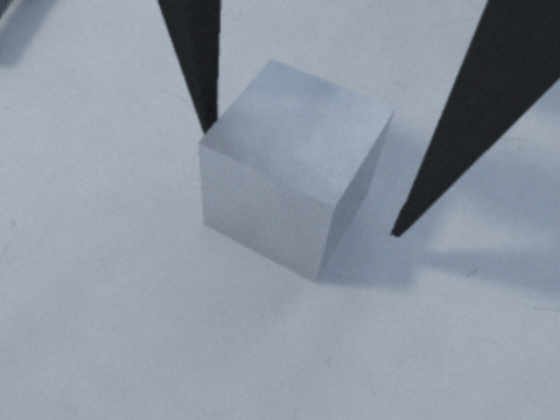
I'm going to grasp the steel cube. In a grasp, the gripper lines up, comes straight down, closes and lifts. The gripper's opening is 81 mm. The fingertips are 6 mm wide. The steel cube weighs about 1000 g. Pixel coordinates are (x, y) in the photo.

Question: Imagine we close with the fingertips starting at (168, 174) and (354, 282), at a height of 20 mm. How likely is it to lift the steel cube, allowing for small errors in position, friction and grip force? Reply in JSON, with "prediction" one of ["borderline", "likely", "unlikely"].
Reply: {"prediction": "borderline"}
